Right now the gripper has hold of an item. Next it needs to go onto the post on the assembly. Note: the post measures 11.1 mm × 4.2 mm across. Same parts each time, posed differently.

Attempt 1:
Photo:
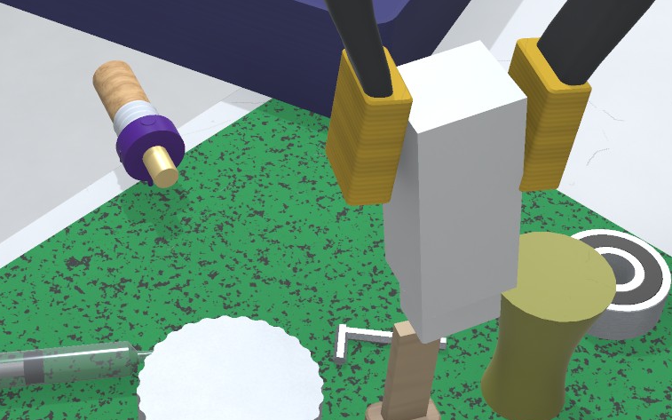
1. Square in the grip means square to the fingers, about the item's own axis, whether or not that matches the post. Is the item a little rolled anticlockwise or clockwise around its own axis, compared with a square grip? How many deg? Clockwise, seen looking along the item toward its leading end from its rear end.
anticlockwise, 7°

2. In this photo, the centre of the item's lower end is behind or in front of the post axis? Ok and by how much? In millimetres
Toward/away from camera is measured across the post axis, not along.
in front, 3 mm

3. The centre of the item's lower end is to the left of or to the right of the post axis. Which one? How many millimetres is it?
right, 7 mm

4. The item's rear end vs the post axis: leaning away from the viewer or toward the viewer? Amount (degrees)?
toward, 4°

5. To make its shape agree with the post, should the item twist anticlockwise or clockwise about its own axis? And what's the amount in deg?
clockwise, 2°
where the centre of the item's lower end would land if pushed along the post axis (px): [444, 341]
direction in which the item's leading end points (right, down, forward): [0.11, 0.72, 0.69]

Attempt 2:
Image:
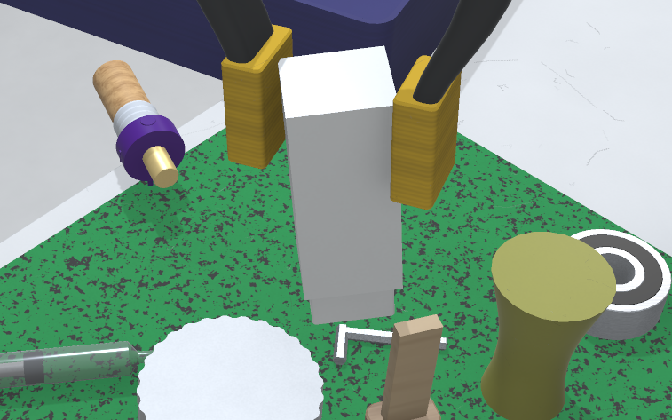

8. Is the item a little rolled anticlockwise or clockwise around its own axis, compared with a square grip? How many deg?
anticlockwise, 28°

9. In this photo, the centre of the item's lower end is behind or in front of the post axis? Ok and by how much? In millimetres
behind, 3 mm

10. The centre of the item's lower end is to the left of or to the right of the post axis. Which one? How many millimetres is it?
left, 17 mm

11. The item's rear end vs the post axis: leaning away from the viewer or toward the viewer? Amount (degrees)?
toward, 3°

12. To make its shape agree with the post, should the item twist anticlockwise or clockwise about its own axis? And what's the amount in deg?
anticlockwise, 13°
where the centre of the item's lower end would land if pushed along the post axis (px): [350, 304]
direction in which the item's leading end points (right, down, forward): [0.10, 0.73, 0.68]
